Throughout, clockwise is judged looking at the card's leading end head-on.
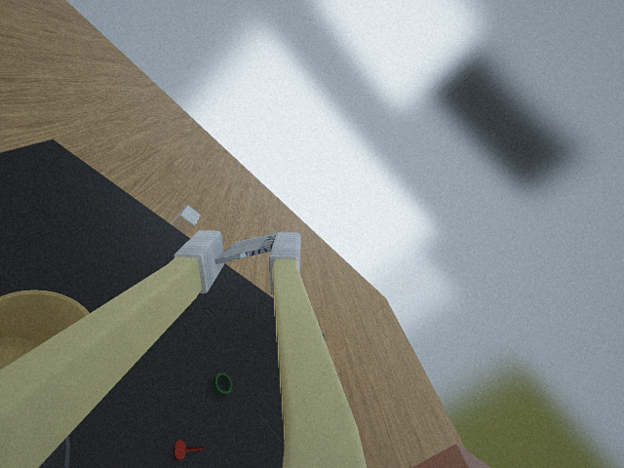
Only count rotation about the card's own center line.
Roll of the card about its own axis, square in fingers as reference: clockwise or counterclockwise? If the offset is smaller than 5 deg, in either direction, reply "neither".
clockwise
